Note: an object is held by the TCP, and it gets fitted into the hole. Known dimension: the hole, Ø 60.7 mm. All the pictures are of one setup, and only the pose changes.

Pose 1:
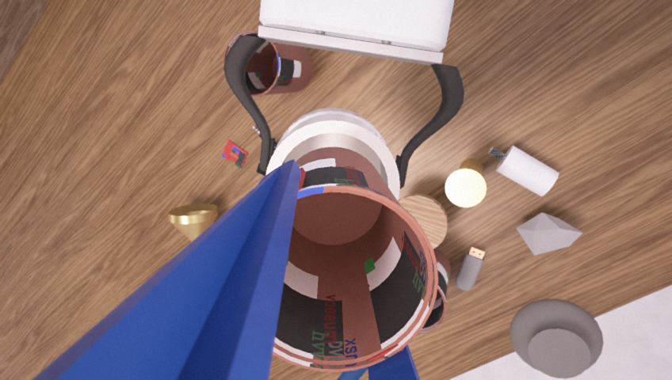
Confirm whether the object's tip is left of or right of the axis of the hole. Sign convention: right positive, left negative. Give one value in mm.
0
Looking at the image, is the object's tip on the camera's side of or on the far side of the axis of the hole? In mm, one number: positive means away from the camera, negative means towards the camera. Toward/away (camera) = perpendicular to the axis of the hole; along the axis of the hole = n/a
0
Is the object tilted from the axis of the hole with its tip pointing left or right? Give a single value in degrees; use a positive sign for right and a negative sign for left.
0
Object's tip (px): (332, 198)
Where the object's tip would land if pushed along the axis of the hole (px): (332, 188)

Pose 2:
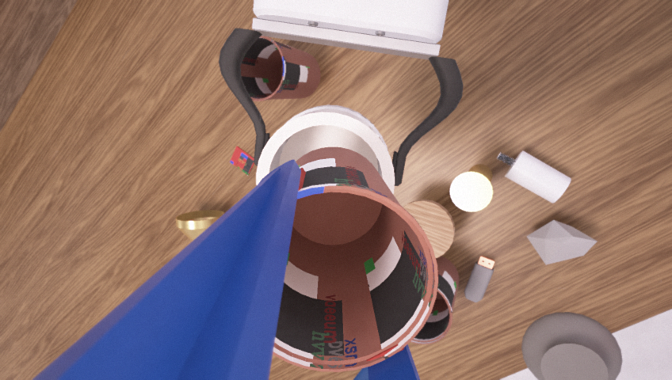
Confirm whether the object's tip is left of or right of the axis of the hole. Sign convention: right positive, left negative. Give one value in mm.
+4
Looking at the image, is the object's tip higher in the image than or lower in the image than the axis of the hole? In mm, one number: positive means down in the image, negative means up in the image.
+5
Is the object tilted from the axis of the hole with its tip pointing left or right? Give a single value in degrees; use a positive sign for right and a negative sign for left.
-3
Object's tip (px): (332, 198)
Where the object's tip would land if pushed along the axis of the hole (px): (333, 191)
